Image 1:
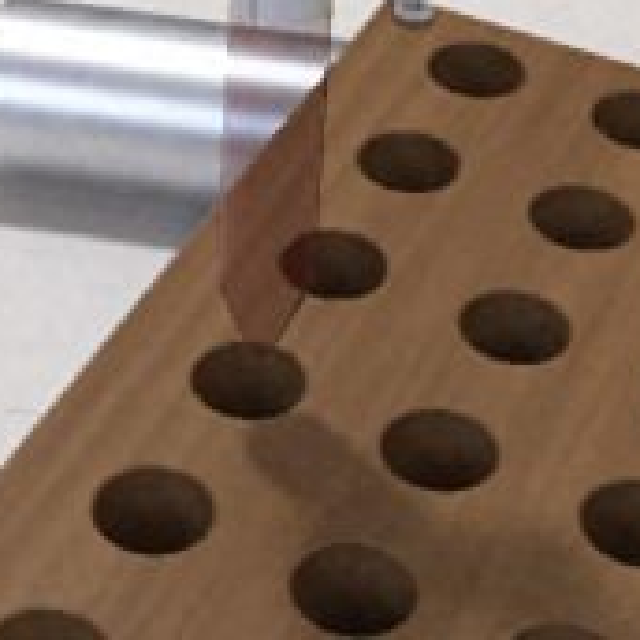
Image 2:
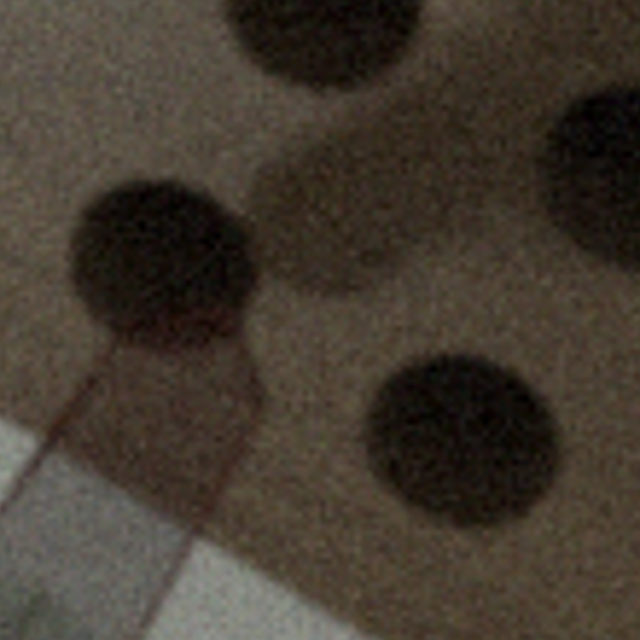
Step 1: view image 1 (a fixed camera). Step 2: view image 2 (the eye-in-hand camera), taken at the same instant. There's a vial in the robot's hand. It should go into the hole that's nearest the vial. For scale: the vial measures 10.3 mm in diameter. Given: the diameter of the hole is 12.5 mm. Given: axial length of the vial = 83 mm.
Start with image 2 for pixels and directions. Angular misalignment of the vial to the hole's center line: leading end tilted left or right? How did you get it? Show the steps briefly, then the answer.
Leading end at (219, 324)
30 mm back along its center line: (78, 556)
If it were straight, that would be at (119, 565)
The difference has a component of 40.6 px left
At about 18.89 px/mm, that's 40.6 / 18.89 = 2.1 mm
Its tail end leans asin(2.1 / 30) = 4° that way, so its leading end points right
=> right
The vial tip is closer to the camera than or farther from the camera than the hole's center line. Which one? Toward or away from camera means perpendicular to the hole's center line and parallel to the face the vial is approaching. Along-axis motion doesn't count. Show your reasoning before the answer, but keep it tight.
Image 2: leading end at (219, 324), hole at (162, 268)
Image 1: leading end at (260, 349), hole at (249, 377)
Let g be the gap along the axis, d the offset away from image 2's camera, and s the offset to the right in image 2
s ≈ 4.8 mm
In image 2 it looks 1.6 mm out along the axis: 0.46 g + 0.89 d - 0.02 s = 1.6
In image 1 it looks 3.0 mm out along the axis: 0.75 g + 0.2 d - 0.63 s = 3.0
Solving: g = 8.7 mm, d = -2.6 mm
=> closer
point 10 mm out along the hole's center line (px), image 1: (253, 305)
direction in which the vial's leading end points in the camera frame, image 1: [-0.04, 0.91, 0.40]
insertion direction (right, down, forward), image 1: [-0.04, 0.88, 0.47]
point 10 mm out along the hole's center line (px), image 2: (130, 333)
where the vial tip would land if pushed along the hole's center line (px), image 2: (243, 267)
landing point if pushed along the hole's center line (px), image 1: (256, 412)
